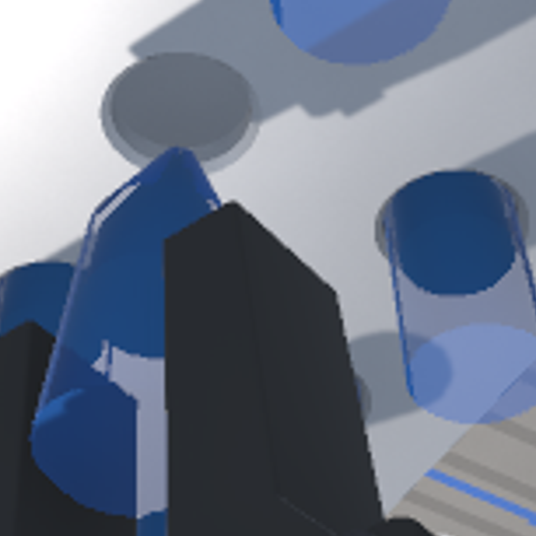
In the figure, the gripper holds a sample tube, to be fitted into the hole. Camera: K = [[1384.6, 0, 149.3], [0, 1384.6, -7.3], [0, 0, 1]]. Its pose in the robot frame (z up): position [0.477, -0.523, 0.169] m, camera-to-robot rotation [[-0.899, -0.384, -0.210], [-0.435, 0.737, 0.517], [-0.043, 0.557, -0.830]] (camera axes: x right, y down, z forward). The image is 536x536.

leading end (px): [179, 160]
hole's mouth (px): [180, 116]
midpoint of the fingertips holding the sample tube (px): [149, 325]
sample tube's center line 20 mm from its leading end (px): [158, 266]
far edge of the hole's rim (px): [178, 170]
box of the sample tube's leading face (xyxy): [161, 146, 197, 175]
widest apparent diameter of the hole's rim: 142 px
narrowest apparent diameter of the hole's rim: 110 px
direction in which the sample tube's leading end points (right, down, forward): [0.14, -0.50, 0.86]
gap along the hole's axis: 0.009 m
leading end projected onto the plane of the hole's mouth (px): [181, 116]
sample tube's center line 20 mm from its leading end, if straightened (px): [174, 275]
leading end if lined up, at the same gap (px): [178, 161]

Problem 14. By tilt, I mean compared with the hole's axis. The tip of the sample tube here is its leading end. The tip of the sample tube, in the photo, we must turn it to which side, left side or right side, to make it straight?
left

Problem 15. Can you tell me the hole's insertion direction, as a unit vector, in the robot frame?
[0.00, 0.00, -1.00]

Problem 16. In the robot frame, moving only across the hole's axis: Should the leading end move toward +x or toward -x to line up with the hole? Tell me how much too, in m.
0.000 m

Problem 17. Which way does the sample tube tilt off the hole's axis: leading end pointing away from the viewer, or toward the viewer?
away

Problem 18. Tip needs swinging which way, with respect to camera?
Toward the camera.

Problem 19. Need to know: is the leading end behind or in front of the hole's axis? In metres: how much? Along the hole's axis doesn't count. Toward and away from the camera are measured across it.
0.000 m

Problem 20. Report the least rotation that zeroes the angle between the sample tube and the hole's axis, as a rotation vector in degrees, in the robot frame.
[-1, -6, 0]
